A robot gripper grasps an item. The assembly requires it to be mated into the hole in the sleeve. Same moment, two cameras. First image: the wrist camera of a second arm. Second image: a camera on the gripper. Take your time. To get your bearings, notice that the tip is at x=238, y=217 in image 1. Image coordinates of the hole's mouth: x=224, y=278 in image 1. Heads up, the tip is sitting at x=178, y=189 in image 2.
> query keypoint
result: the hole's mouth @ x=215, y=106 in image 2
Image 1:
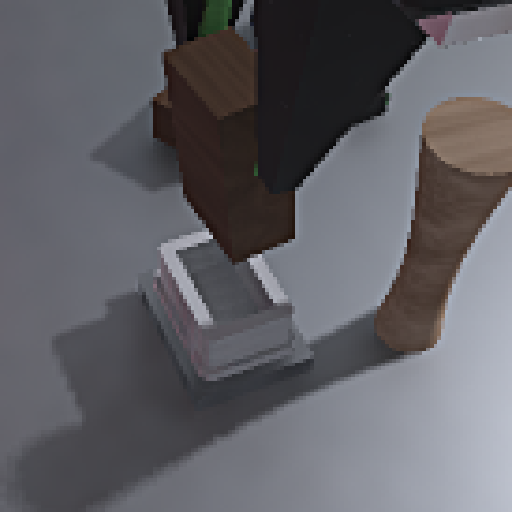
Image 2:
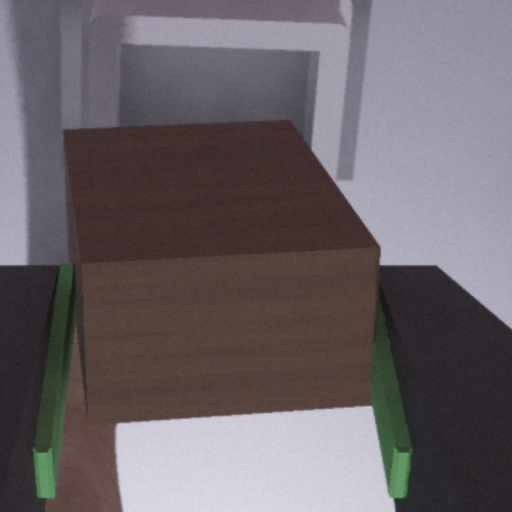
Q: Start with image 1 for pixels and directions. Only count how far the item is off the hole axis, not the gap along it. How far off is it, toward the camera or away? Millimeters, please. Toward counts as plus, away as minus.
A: +5.2 mm
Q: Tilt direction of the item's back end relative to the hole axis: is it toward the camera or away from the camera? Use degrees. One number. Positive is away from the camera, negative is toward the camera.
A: 3.9
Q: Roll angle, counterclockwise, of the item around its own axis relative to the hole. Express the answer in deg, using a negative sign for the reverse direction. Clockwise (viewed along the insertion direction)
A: 2.3
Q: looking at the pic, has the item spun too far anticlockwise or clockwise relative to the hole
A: anticlockwise
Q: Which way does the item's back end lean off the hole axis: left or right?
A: Left
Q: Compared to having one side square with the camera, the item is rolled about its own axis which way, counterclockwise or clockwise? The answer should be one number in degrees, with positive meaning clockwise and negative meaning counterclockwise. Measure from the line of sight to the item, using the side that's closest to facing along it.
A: -23.4
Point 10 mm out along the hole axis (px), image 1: x=226, y=256
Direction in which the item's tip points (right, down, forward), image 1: [0.13, 0.60, 0.79]
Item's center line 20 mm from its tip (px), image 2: x=198, y=245
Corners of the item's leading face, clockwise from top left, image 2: x=62, y=129, x=290, y=119, x=286, y=246, x=68, y=258
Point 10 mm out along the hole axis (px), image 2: x=217, y=130
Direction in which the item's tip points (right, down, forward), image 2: [-0.13, -0.37, 0.92]
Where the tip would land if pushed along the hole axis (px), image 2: x=178, y=103
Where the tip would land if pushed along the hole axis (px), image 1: x=232, y=292
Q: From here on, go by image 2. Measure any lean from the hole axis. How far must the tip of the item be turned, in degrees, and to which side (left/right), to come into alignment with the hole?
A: 7.2 degrees, right
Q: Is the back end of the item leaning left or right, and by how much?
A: Right, 7.2°
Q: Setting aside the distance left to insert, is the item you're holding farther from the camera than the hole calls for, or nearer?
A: Nearer
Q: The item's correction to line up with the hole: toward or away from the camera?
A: Away
